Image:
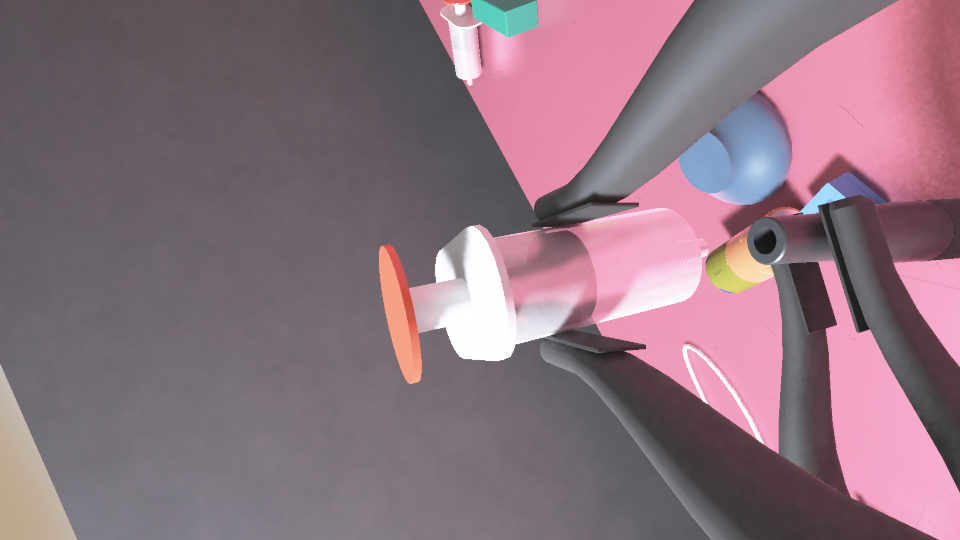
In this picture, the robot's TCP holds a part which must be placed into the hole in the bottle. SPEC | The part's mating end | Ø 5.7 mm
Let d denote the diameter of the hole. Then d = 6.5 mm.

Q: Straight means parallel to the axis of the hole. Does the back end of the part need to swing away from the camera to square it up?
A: Yes
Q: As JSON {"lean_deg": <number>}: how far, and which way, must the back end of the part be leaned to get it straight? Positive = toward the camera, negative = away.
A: {"lean_deg": -4}
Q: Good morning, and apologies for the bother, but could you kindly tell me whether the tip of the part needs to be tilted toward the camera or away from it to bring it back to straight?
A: Toward
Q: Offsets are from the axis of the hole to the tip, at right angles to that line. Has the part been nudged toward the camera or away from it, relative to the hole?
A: Away from it
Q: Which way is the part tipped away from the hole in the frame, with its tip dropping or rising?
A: rising
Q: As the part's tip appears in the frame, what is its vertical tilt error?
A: Tip tilted up
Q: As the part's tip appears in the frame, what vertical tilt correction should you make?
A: Tip tilted down
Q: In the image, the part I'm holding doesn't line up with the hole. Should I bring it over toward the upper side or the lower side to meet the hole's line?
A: upper
